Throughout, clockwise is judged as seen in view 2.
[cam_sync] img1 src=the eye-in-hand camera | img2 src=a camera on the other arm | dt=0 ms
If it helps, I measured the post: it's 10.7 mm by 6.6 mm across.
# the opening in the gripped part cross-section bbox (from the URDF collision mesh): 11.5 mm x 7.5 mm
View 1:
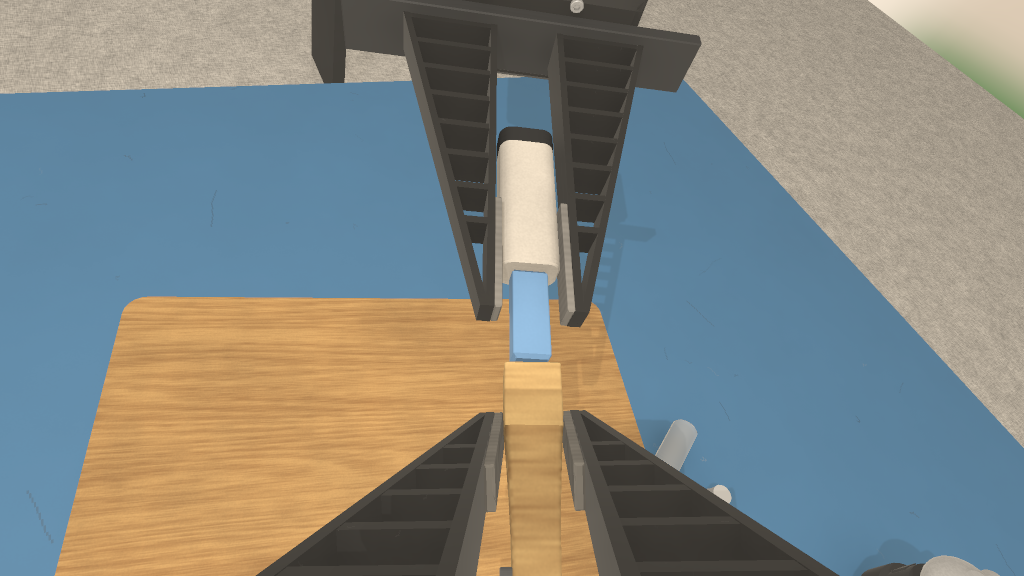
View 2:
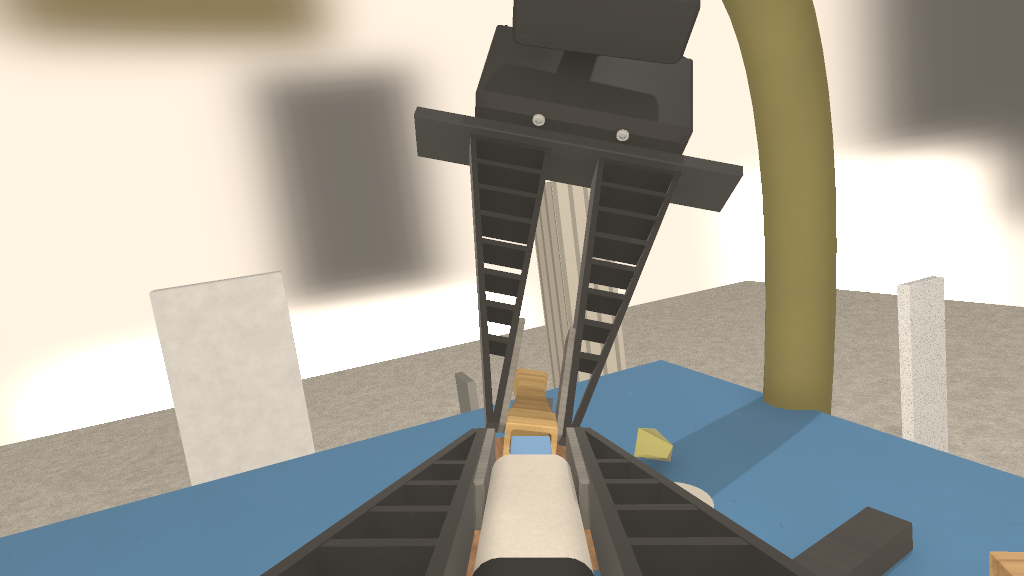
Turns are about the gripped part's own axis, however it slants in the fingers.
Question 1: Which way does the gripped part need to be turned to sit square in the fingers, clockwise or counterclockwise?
Clockwise

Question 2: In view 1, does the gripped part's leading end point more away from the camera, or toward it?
Away
